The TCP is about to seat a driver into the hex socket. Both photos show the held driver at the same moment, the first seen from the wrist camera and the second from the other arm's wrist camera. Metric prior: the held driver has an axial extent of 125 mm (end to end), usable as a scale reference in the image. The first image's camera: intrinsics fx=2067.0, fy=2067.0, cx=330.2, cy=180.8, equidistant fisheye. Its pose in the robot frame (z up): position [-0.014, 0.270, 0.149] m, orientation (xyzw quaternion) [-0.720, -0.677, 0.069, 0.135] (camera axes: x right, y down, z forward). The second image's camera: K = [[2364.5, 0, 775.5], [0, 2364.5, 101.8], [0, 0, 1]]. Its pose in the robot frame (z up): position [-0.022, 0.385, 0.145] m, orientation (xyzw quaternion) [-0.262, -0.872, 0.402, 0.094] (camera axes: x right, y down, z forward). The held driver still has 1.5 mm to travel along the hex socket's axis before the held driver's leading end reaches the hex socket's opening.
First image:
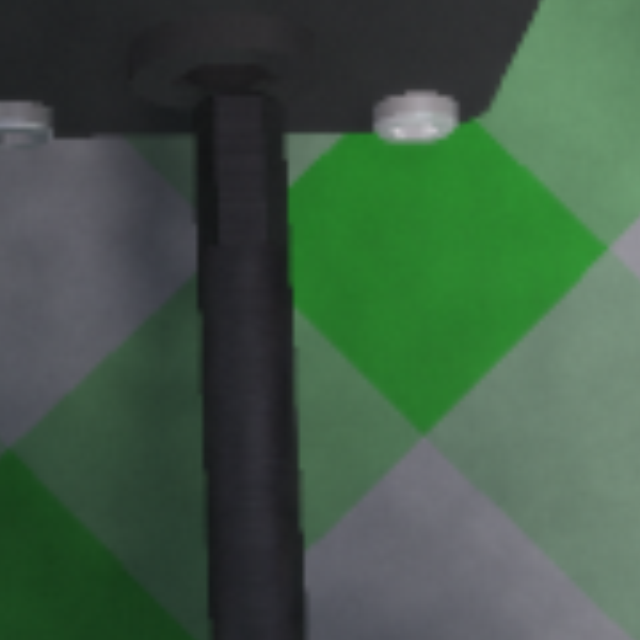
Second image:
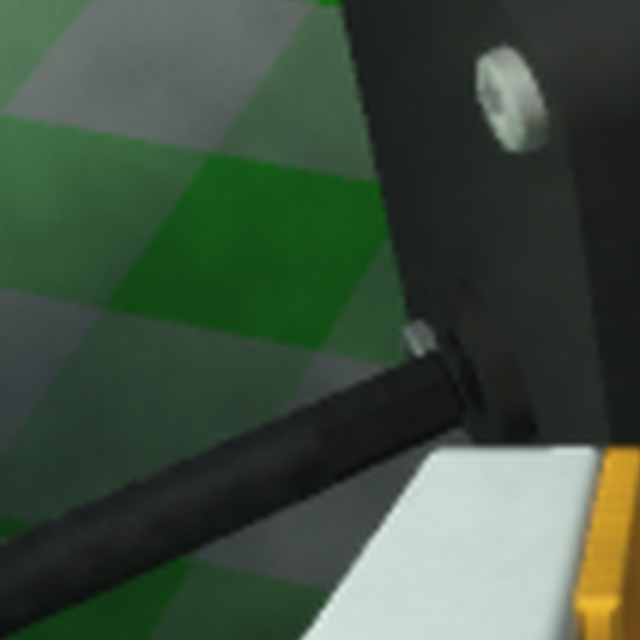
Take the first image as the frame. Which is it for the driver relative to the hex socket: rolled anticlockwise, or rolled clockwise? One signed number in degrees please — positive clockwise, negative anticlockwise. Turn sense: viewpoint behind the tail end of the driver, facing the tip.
-3.2
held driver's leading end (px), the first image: [238, 101]
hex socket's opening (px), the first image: [226, 81]
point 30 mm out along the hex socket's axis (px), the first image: [243, 550]
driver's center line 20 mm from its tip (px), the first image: [249, 411]
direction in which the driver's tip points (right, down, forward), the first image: [-0.05, -0.96, 0.29]
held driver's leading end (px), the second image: [450, 386]
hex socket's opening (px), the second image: [465, 373]
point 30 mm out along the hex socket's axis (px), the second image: [45, 563]
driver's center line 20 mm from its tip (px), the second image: [173, 511]
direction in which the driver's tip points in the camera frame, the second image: [0.86, -0.37, 0.36]
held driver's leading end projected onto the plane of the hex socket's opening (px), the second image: [469, 378]
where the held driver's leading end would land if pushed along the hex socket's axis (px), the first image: [237, 79]
